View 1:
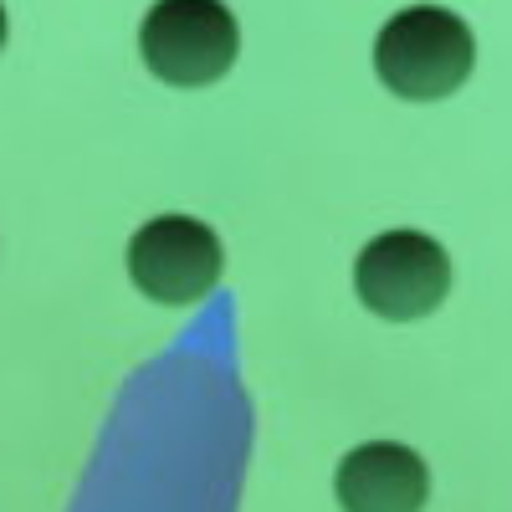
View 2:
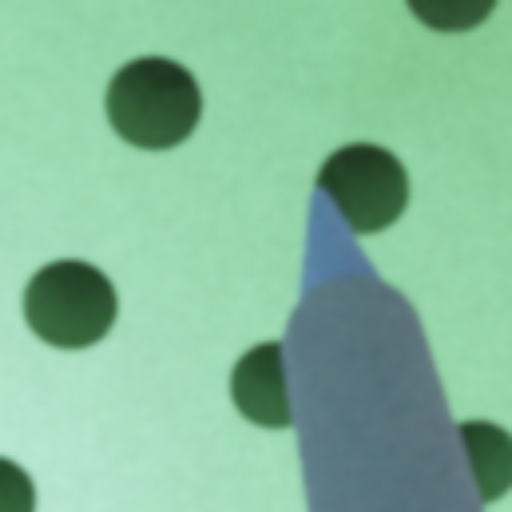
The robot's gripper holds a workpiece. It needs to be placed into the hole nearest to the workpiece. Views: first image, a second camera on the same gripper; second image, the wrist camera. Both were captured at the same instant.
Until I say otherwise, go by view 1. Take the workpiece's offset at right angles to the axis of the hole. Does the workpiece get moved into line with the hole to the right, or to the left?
left
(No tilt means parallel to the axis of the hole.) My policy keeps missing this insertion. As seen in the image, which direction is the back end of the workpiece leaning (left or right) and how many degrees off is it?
Left, 6 degrees
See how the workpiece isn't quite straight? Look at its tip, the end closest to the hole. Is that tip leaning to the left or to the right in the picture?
Right
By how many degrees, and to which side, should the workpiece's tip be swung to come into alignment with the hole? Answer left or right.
6 degrees, left
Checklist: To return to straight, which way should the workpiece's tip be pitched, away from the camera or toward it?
The tip should be pitched 4° toward the camera.
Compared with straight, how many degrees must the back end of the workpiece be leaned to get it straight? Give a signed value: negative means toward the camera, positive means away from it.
+4°
